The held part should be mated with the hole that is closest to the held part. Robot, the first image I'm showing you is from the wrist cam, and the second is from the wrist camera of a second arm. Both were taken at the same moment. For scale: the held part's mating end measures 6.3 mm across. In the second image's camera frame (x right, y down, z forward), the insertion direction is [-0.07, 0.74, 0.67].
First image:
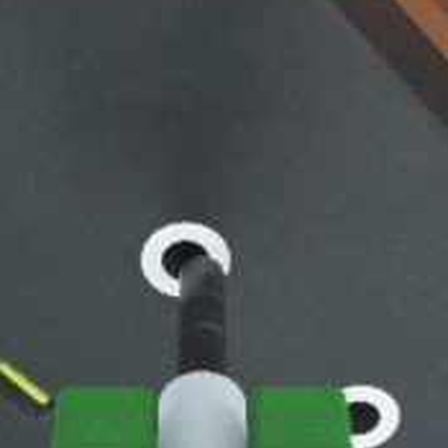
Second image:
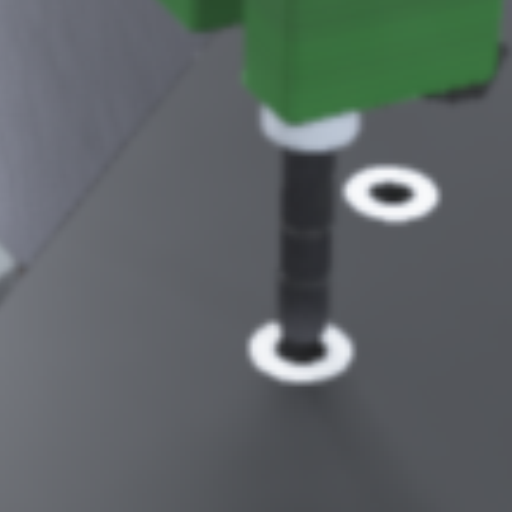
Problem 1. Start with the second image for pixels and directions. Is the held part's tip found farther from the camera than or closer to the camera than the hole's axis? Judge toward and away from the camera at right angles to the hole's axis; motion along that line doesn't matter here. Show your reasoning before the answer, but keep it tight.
The second image: tip at (302, 333), hole at (301, 349)
The first image: tip at (202, 271), hole at (185, 260)
Let g be the gap along the axis, d the offset away from the second image's camera, and s the offset to the right in the second image
s ≈ 0.0 mm
In the second image it looks 2.0 mm out along the axis: 0.8 g + 0.6 d = 2.0
In the first image it looks 2.3 mm across the axis (right is positive): 0.87 d - 0.49 s = 2.3
Solving: g = 0.5 mm, d = 2.6 mm
=> farther
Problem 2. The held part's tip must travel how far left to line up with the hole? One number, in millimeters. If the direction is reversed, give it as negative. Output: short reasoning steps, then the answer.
Tip at (302, 333), hole at (301, 349)
Gap along the axis ≈ 0.5 mm
Pushed straight in, it lands at (301, 336)
Its miss has a component of 0.3 px right
Scale that way ≈ 8.03 px/mm
Offset = 0.3 / 8.03 = 0.0 mm
=> 0.0
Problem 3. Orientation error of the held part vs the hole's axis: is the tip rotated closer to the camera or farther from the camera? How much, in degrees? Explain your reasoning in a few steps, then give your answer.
If it were straight, the held part would be seen about 53° from end-on
It's seen about 53° from end-on
Its tail end leans 53 - 53 = 0°
=> 0 degrees
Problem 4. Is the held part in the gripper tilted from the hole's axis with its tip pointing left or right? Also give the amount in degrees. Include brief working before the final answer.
Tip at (302, 333)
20 mm back along its center line: (307, 198)
If it were straight, that would be at (307, 198)
The difference has a component of 0.0 px right
At about 8.46 px/mm, that's 0.0 / 8.46 = 0.0 mm
Its tail end leans asin(0.0 / 20) = 0° that way
=> 0 degrees
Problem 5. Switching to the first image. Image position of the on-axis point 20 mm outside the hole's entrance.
(184, 346)
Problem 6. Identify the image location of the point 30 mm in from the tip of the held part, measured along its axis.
(202, 406)
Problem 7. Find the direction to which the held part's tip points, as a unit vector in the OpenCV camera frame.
[0.00, -0.61, 0.79]
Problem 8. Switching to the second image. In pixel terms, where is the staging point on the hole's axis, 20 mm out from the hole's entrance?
(306, 214)
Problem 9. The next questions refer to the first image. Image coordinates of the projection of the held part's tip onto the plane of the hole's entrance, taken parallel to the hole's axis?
(202, 269)
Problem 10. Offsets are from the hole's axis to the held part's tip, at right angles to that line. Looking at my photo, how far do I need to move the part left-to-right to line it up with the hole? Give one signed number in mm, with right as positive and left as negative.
-2.3 mm
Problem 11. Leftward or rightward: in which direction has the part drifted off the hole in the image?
Rightward
